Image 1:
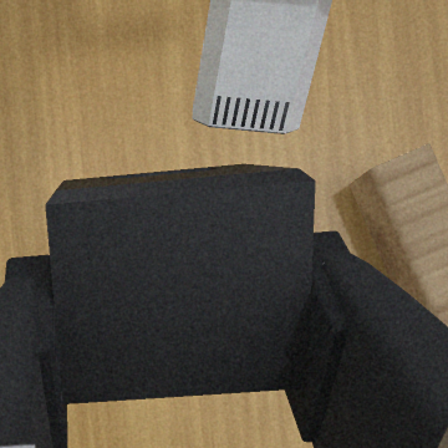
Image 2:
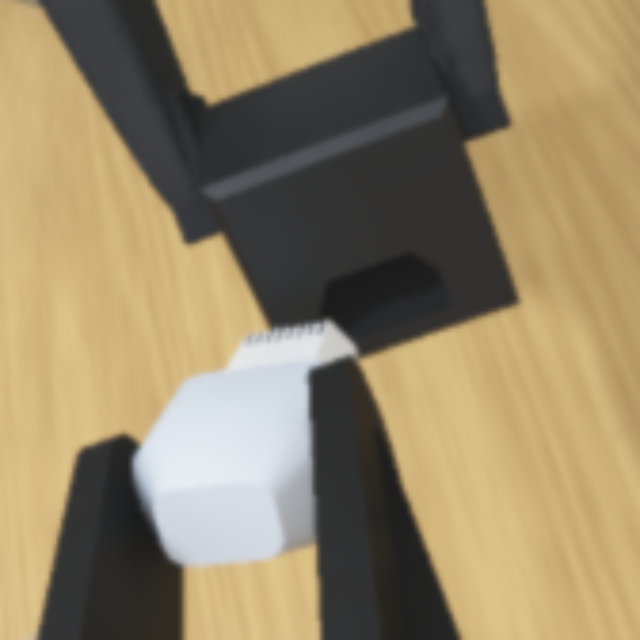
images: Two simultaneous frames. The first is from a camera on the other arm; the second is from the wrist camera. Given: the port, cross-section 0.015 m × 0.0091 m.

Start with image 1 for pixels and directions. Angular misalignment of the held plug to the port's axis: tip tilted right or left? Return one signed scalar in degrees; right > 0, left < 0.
-11

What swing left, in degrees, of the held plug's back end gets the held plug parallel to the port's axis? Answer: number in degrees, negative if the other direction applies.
11

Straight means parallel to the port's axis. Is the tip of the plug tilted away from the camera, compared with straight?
Yes

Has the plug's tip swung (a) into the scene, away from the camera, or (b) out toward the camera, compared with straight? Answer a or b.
a

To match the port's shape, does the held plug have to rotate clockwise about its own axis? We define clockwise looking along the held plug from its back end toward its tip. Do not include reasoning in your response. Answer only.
no

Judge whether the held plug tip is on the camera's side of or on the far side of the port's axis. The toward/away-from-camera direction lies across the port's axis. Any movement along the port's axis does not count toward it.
far side
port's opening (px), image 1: (162, 173)
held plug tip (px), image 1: (244, 123)
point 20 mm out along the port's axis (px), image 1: (157, 13)
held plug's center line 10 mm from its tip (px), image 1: (261, 42)
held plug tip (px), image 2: (297, 360)
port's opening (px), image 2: (381, 297)
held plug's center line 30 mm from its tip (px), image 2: (239, 480)
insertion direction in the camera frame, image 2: [0.02, -0.64, 0.77]
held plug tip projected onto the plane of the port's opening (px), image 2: (294, 335)
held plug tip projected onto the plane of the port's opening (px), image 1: (244, 165)

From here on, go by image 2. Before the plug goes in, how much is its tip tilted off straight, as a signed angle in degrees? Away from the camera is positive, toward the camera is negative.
+13°
